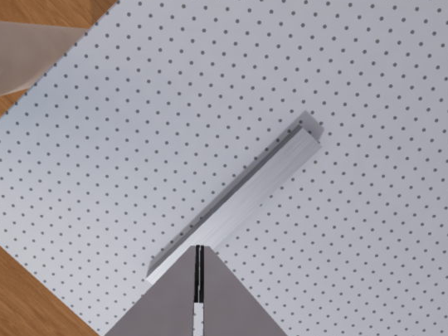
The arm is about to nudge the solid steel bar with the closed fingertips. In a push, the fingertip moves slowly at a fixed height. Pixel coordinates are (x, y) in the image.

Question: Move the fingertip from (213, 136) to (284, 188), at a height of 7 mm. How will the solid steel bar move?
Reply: It slides, and turns clockwise by about 20° (seen from above).
